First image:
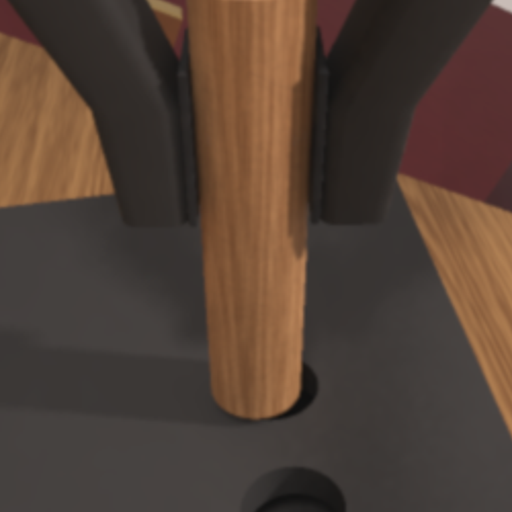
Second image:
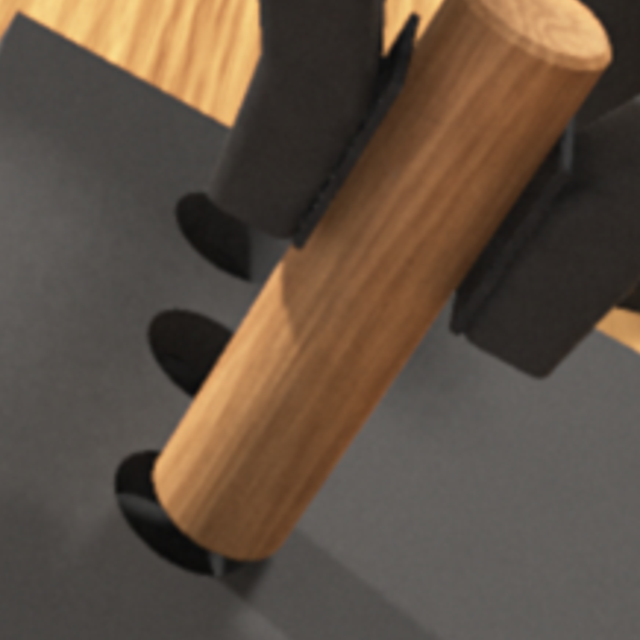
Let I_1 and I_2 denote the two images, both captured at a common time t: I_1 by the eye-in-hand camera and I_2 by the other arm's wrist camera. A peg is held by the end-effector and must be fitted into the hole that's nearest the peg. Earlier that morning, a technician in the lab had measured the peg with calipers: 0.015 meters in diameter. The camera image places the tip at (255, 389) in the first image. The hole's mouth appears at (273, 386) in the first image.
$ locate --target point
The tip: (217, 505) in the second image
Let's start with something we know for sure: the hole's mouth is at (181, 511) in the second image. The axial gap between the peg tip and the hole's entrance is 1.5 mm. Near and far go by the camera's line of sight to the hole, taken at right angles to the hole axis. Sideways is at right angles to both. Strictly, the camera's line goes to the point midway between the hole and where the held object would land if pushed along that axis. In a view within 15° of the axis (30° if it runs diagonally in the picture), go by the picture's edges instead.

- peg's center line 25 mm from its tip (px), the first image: (254, 270)
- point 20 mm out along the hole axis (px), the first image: (265, 297)
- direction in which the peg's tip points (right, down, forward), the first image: [0.02, 0.73, 0.69]
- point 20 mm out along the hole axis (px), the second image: (279, 382)
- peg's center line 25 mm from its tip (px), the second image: (326, 336)
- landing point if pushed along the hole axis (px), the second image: (210, 515)
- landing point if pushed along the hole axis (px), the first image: (256, 395)
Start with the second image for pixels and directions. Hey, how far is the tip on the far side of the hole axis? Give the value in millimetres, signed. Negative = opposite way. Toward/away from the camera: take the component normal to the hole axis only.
2.6
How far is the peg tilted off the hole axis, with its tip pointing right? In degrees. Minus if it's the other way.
3.4
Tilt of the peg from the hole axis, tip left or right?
right
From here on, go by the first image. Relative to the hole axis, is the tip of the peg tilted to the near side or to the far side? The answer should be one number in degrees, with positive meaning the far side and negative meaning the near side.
-0.9
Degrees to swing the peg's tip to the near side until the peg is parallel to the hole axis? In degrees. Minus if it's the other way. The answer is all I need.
-0.9
